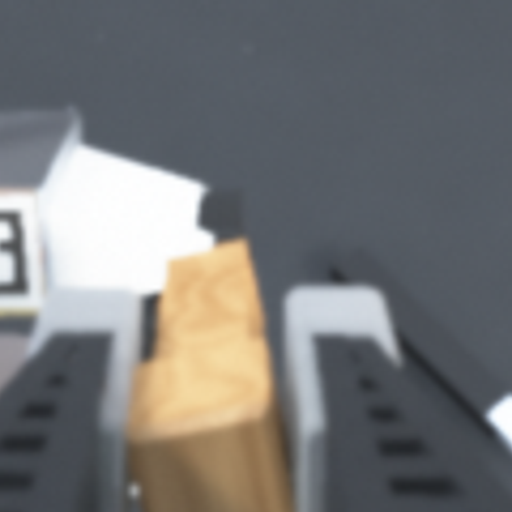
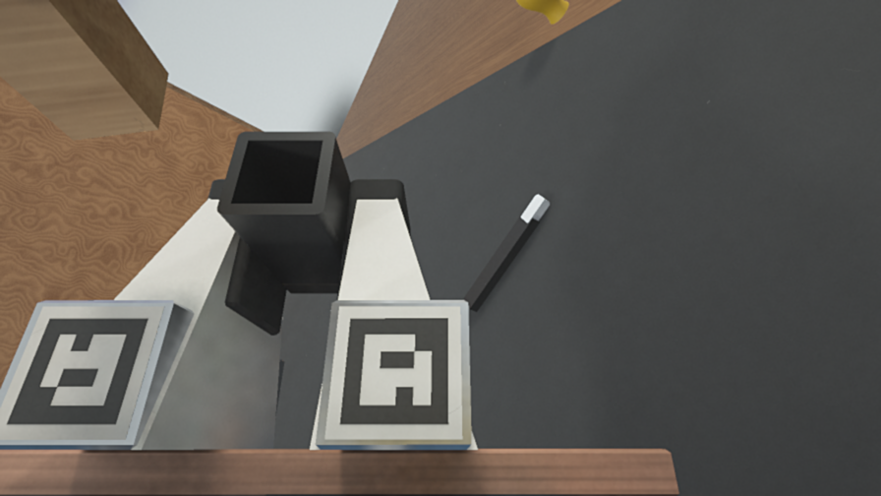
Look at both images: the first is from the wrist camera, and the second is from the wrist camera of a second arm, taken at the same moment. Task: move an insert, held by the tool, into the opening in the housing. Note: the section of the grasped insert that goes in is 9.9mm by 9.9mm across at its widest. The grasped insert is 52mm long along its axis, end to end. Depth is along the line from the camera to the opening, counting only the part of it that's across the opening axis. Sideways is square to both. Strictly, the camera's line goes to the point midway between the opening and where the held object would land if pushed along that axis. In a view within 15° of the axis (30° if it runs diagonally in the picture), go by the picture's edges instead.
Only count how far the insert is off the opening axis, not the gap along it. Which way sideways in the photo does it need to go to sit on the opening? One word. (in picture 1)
left
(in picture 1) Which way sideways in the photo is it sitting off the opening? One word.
right
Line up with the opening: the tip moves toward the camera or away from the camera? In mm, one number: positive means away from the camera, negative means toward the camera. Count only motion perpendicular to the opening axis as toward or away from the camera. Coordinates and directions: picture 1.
16.7
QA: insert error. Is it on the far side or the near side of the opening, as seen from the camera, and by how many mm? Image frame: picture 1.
Near side, 16.7 mm
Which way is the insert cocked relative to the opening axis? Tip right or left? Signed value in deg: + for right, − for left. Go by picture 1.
0.0
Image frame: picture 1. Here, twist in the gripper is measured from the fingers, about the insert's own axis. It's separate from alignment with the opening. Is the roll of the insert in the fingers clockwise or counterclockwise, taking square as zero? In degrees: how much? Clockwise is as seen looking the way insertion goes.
counterclockwise, 13.3 deg
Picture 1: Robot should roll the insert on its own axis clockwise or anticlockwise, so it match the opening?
clockwise
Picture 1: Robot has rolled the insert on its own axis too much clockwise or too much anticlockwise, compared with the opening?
anticlockwise
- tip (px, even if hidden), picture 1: (213, 284)
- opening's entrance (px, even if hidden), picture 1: (201, 379)
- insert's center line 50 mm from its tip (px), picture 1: (211, 481)
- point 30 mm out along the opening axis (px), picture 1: (198, 491)
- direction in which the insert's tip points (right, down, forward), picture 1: [0.01, -0.20, 0.98]
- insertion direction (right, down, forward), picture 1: [0.01, -0.20, 0.98]
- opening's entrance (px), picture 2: (278, 170)
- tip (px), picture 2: (126, 108)
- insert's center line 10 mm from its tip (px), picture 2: (63, 38)
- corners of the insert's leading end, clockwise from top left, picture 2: (97, 88), (166, 80), (157, 130), (82, 139)
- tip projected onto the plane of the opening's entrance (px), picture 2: (169, 156)
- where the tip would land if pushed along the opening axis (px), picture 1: (213, 258)
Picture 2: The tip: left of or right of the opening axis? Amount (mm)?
left, 11.2 mm
